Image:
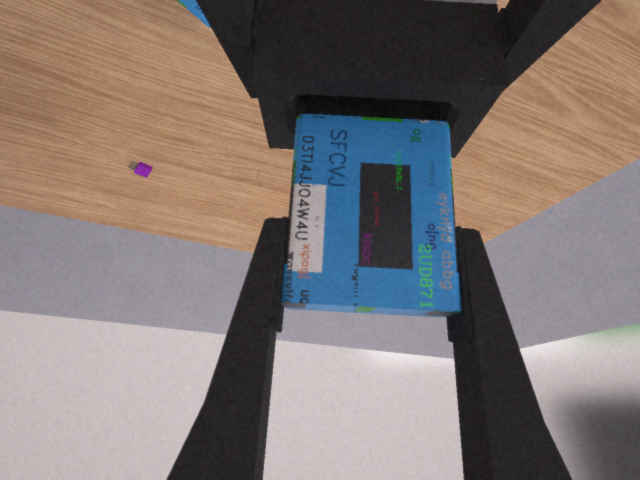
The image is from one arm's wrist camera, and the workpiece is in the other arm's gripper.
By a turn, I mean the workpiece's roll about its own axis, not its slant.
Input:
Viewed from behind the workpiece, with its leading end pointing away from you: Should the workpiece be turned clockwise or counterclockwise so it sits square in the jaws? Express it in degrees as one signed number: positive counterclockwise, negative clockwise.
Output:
0
